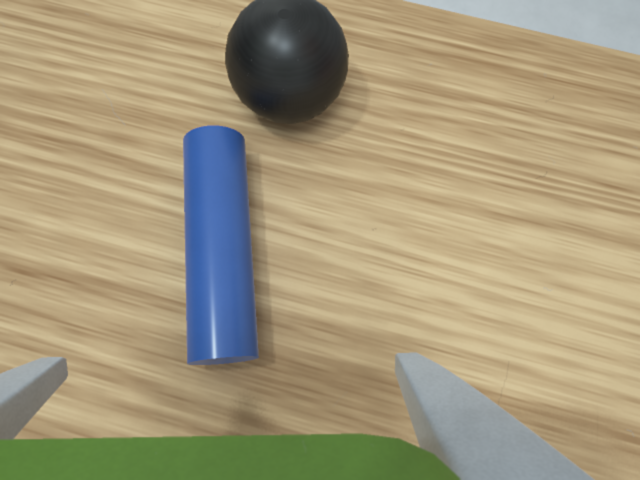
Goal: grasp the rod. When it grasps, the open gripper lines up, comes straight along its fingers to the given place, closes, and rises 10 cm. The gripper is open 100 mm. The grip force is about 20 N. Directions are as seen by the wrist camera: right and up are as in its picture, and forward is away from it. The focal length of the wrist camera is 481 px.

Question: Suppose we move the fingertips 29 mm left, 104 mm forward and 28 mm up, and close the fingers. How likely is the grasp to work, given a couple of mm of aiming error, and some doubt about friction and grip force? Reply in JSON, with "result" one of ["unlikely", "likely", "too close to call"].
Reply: {"result": "unlikely"}
